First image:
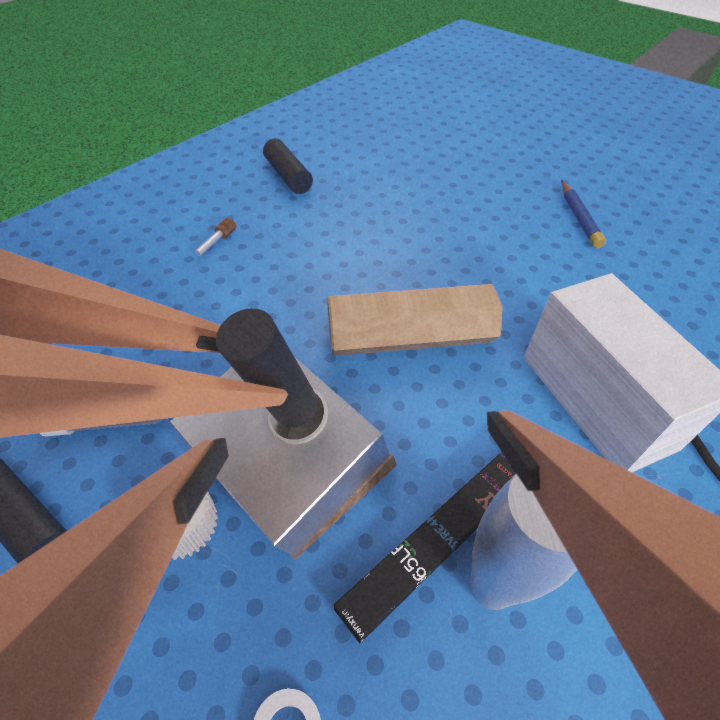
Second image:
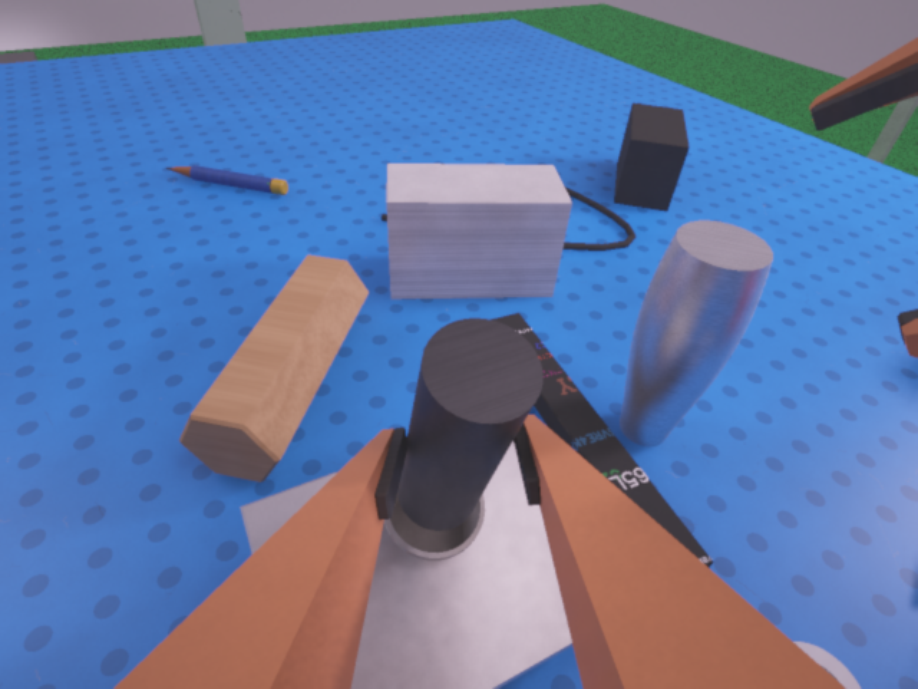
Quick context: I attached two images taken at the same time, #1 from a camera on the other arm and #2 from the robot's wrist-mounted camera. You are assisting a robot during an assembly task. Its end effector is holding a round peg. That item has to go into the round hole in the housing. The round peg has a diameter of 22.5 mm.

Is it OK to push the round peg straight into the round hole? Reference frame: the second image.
Yes. It's lined up and straight, so slide it straight in.
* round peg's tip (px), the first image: (295, 405)
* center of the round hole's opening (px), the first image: (297, 413)
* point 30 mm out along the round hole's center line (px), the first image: (278, 386)
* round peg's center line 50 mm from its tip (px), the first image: (259, 353)
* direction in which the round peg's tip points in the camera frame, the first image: [0.17, 0.48, 0.86]
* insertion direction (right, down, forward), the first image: [0.17, 0.48, 0.86]
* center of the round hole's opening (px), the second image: (434, 504)
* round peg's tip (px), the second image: (438, 489)
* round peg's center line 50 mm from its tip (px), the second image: (469, 405)
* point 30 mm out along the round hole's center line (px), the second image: (449, 465)
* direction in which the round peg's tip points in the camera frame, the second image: [-0.16, 0.56, 0.81]
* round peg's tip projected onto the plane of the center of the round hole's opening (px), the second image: (434, 499)
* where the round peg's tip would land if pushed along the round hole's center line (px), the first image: (299, 412)
